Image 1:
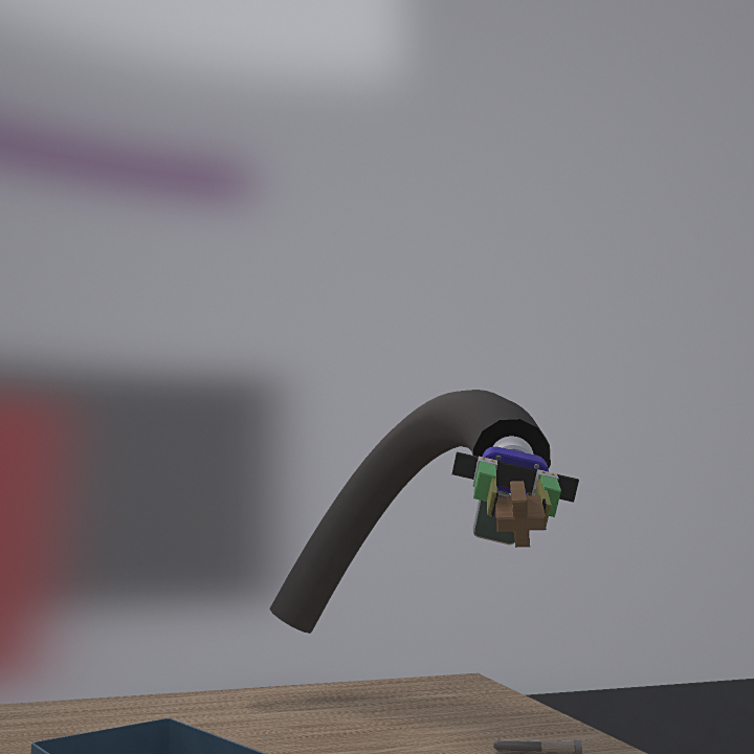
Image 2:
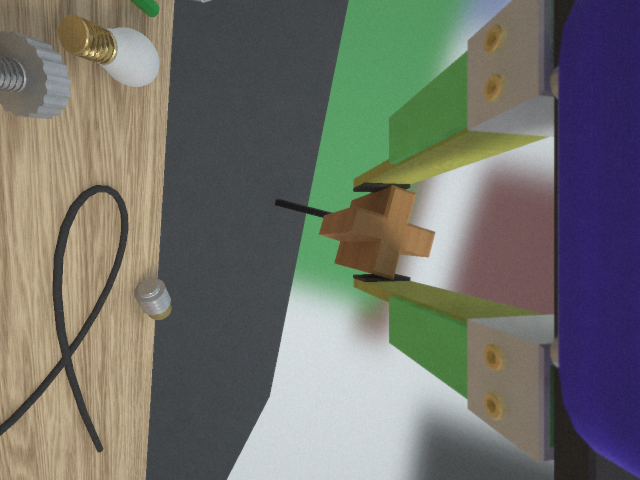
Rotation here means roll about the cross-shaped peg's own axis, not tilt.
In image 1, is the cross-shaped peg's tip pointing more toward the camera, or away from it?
Toward
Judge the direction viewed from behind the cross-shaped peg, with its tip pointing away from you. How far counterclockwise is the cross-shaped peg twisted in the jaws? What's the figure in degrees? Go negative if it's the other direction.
-16
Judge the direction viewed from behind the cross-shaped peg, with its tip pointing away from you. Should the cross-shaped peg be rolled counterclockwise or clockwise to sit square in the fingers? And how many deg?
16 deg counterclockwise
